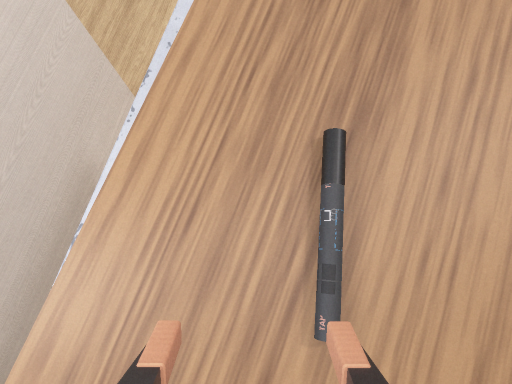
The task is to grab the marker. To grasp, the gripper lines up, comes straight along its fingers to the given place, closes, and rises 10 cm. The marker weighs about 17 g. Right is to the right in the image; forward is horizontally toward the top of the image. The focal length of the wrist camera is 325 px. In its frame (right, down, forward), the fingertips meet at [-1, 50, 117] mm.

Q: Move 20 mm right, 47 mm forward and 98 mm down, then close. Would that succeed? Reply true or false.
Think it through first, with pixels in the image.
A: Open fingertips: [244, 228] and [320, 229]
Their height above the table: 6 mm
Way in: a finger hits the marker at [333, 241].
Answer: false

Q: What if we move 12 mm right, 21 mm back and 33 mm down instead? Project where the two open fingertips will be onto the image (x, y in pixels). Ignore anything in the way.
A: [222, 367] and [338, 368]

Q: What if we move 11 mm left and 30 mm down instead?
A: [171, 318] and [287, 318]

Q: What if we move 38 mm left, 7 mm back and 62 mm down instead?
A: [136, 322] and [232, 322]
